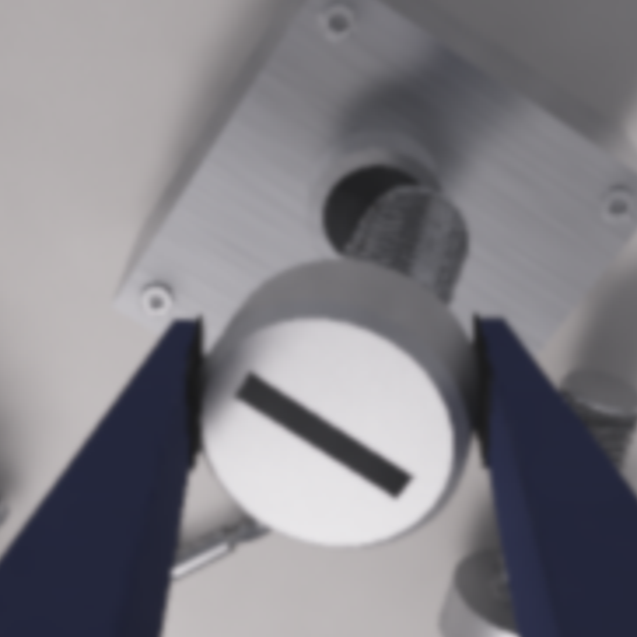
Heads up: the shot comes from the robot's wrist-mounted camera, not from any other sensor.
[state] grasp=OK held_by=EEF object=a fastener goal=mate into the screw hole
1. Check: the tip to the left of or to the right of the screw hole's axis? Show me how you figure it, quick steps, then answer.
Tip at (416, 235), screw hole at (376, 217)
Gap along the axis ≈ 7.2 mm
Pushed straight in, it lands at (413, 218)
Its miss has a component of 36.5 px right
Scale that way ≈ 6.77 px/mm
Offset = 36.5 / 6.77 = 5.4 mm
Final answer: Right

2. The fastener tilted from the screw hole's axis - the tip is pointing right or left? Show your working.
Tip at (416, 235)
50 mm back along its center line: (342, 397)
If it were straight, that would be at (441, 395)
The difference has a component of 98.6 px left
At about 9.02 px/mm, that's 98.6 / 9.02 = 10.9 mm
Its back end leans asin(10.9 / 50) = 13° that way, so its tip points right
Final answer: Right

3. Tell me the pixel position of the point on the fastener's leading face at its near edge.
(411, 188)

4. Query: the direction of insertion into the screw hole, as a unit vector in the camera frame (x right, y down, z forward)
[0.02, -0.43, 0.90]

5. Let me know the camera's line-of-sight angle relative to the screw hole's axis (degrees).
20°

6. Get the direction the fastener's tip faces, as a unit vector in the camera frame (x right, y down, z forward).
[0.24, -0.43, 0.87]
